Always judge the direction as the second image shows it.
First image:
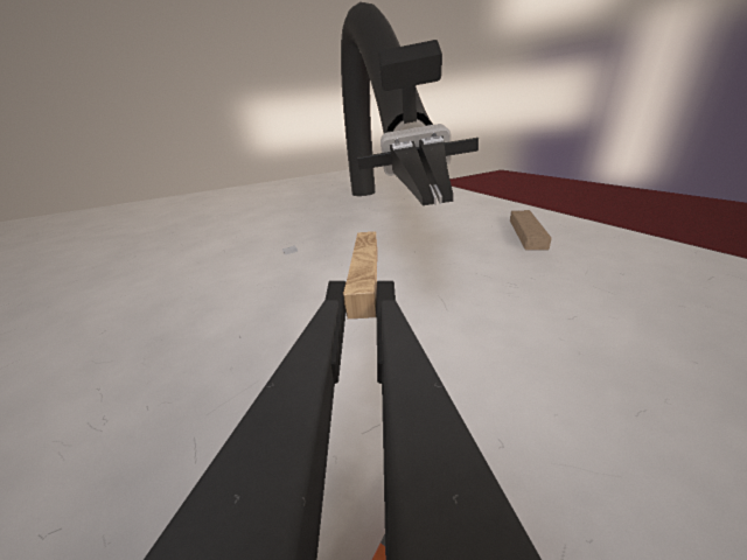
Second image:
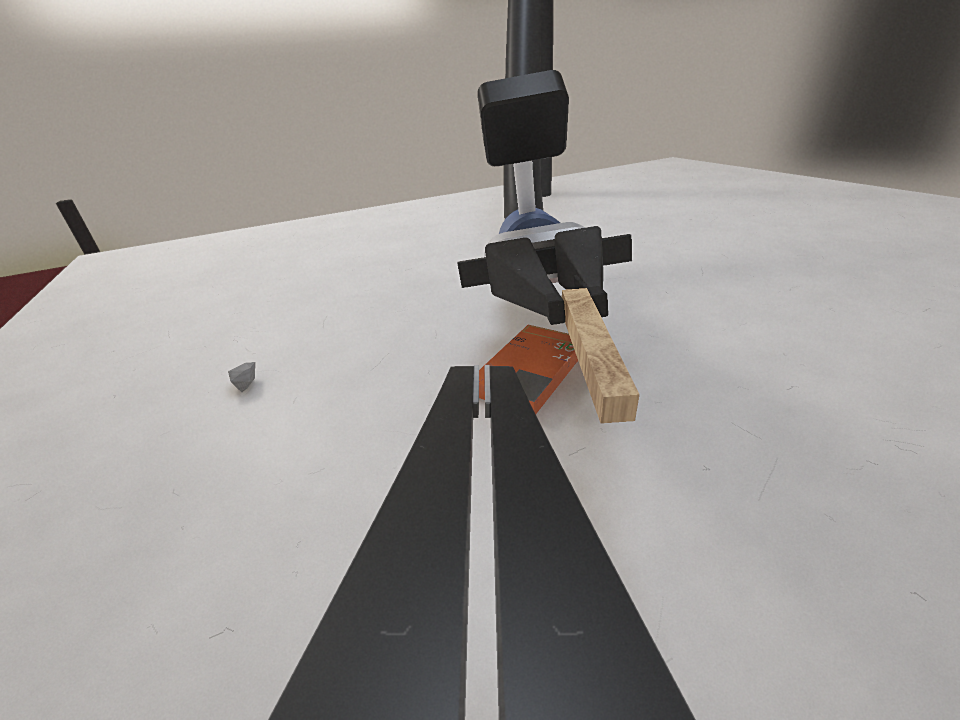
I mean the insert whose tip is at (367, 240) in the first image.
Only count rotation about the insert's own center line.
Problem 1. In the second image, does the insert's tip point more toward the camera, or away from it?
toward

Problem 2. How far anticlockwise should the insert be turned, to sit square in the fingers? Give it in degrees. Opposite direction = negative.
5

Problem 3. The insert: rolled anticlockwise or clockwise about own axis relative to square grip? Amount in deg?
5° clockwise
